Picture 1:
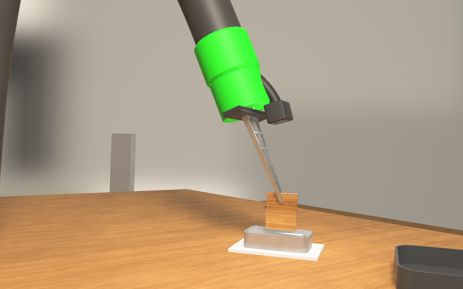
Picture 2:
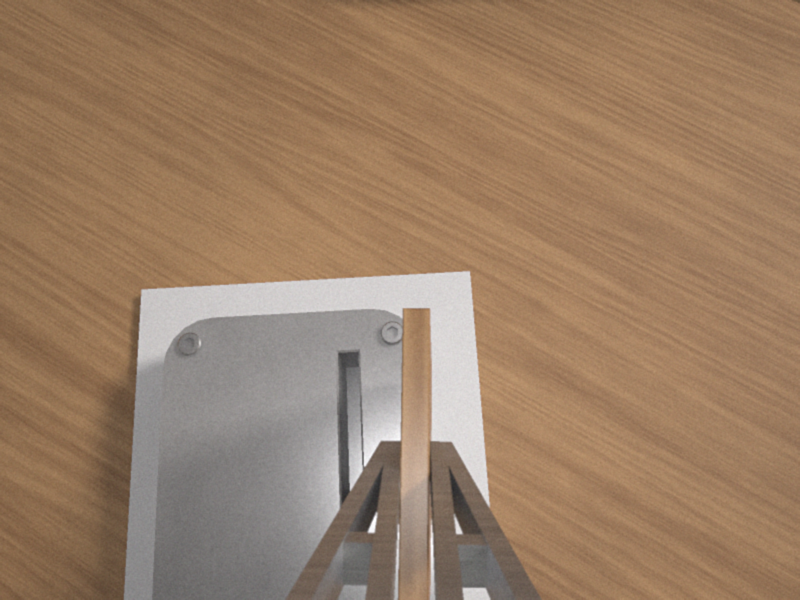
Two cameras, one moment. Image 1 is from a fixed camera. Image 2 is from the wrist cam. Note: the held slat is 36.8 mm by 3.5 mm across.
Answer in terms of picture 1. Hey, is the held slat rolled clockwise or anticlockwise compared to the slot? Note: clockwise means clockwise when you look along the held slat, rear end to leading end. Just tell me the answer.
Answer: clockwise
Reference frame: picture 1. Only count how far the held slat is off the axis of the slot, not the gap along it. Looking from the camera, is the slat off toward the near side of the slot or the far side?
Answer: Near side
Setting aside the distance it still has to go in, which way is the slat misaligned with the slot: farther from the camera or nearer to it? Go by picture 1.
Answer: Nearer
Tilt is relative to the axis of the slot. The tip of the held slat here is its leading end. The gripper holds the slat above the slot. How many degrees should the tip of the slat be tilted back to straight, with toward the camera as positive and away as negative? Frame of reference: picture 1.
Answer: -2°
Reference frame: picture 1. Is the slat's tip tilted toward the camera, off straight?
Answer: Yes.
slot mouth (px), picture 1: [286, 233]
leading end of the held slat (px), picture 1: [280, 229]
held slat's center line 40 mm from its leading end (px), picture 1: [282, 195]
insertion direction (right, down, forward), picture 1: [-0.03, 1.00, 0.00]
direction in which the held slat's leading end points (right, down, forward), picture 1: [-0.04, 1.00, -0.03]
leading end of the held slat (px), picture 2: [421, 469]
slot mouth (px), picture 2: [350, 447]
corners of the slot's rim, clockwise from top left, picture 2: [337, 352], [358, 351], [365, 551], [342, 552]
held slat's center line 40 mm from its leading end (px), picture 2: [415, 460]
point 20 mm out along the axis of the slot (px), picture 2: [339, 440]
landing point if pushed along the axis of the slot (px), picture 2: [421, 470]
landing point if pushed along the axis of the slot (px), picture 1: [280, 235]
